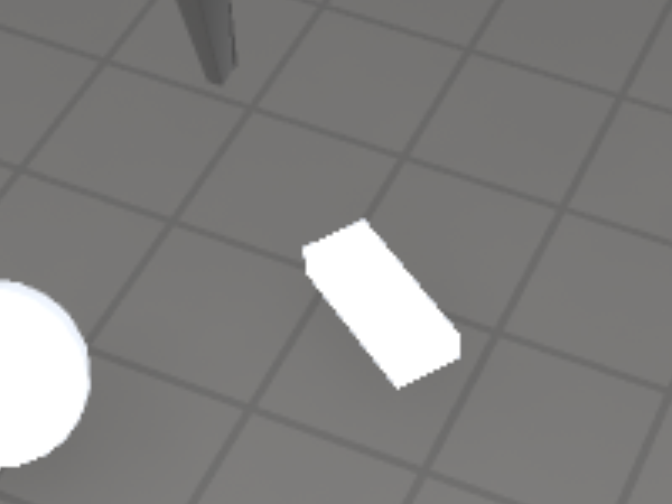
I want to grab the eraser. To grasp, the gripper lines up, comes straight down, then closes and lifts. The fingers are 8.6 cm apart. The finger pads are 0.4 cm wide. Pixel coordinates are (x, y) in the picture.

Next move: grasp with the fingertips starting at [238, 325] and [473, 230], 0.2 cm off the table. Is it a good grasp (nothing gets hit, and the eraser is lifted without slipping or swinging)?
Yes.
